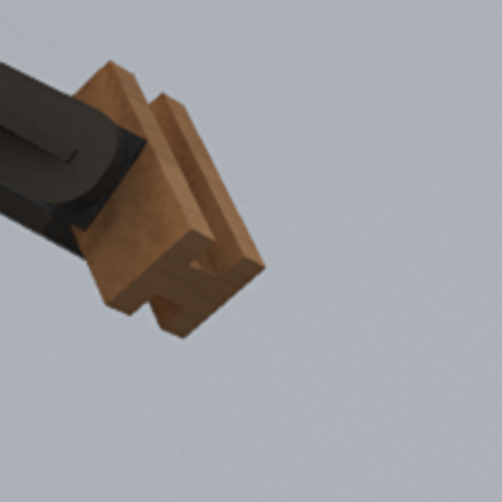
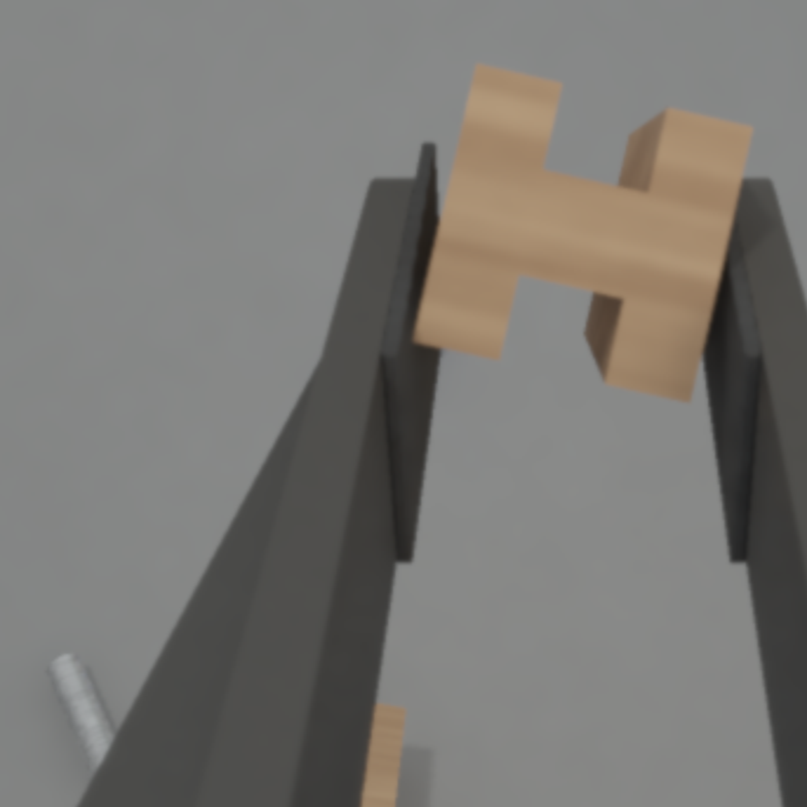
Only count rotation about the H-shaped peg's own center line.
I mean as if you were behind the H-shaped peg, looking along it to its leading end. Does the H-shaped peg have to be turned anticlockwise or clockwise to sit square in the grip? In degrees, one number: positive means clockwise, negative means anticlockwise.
-13

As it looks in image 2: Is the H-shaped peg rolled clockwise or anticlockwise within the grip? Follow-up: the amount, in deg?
13° clockwise

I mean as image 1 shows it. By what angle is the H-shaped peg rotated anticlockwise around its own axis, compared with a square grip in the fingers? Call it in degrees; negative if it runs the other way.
+13

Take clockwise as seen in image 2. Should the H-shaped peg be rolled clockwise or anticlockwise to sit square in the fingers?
Anticlockwise
